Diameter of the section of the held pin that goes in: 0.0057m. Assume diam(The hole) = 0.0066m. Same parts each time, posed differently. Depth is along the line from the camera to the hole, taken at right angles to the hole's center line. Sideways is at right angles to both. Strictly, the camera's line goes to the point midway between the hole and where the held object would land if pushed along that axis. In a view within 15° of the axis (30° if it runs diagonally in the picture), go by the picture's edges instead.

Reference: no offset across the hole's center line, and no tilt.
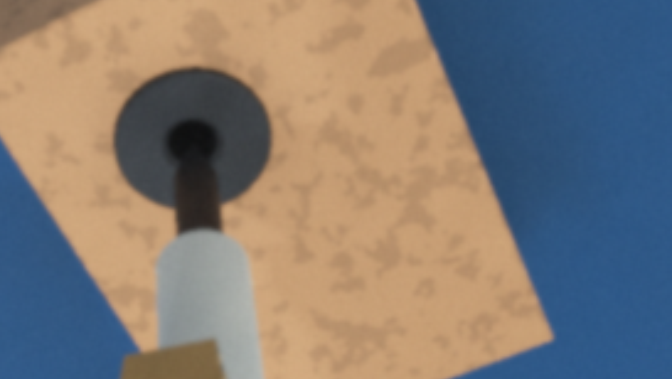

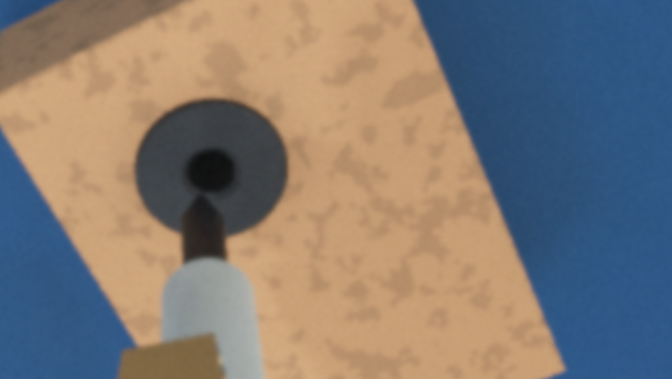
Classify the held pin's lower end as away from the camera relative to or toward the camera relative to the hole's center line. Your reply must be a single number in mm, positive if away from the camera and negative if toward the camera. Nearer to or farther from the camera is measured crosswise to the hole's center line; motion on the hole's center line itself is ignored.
1.6
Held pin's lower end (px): (200, 195)
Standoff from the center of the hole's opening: 2.7 mm

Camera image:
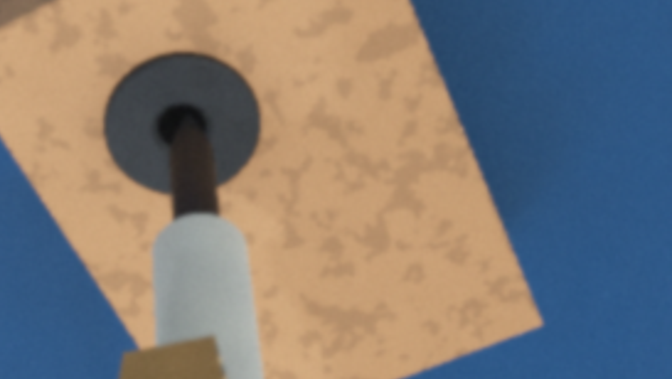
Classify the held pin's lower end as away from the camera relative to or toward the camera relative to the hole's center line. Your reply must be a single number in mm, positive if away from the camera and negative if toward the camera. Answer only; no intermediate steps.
-3.2
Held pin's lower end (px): (187, 116)
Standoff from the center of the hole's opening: 2.4 mm

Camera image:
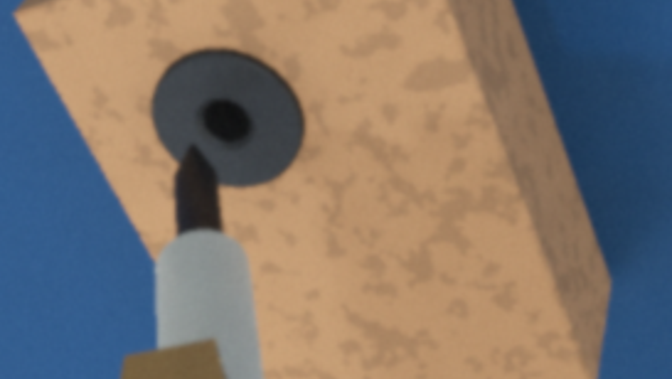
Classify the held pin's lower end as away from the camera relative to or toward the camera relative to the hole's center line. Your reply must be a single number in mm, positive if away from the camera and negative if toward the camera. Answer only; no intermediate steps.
2.4
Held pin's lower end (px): (192, 146)
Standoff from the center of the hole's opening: 4.1 mm

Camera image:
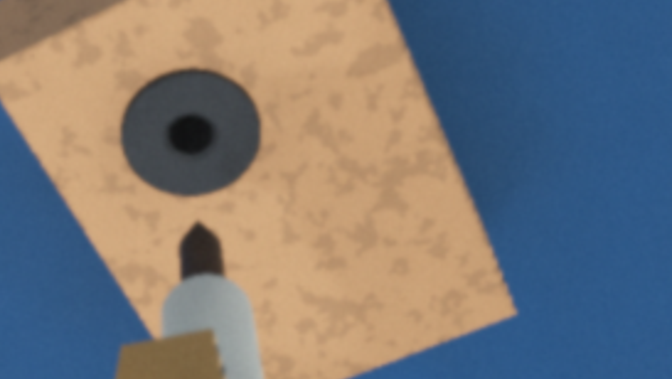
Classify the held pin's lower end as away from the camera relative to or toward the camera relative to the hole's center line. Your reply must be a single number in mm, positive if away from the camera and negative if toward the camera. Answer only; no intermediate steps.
1.6
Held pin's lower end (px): (197, 223)
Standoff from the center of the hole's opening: 20.7 mm

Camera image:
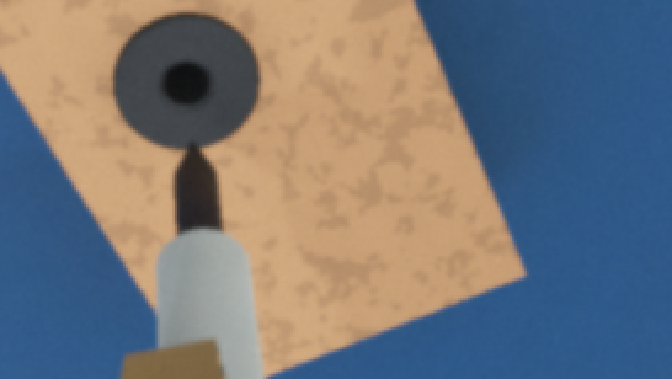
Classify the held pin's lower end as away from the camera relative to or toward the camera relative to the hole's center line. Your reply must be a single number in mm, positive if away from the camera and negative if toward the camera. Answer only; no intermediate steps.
-0.1
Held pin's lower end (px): (192, 144)
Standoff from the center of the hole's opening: 16.5 mm

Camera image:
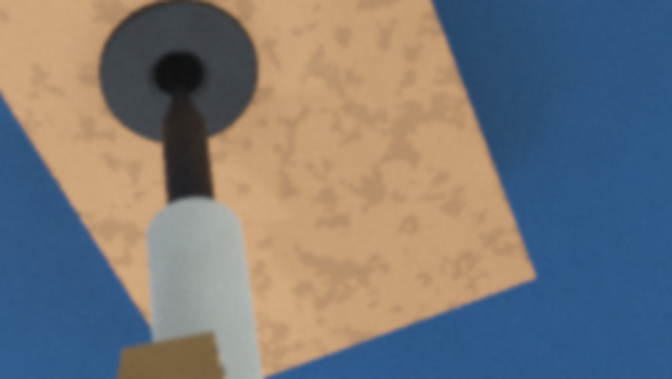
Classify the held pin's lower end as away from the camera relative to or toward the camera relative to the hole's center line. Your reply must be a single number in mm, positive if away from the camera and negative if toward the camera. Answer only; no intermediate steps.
-1.3
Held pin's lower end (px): (179, 87)
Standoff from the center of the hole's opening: 4.7 mm

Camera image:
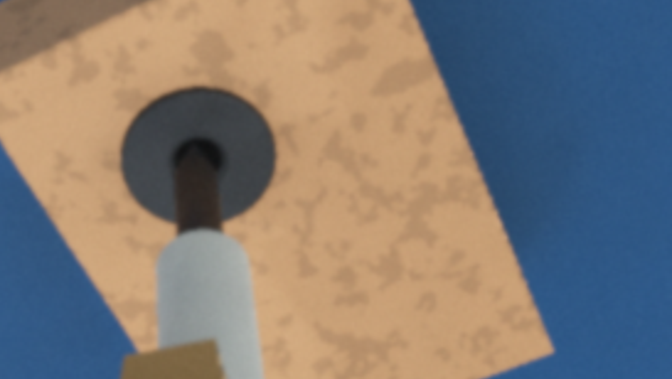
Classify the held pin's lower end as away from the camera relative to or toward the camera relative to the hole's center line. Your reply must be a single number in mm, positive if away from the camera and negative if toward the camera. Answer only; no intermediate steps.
-3.4
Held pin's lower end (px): (192, 146)
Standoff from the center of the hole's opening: 1.2 mm
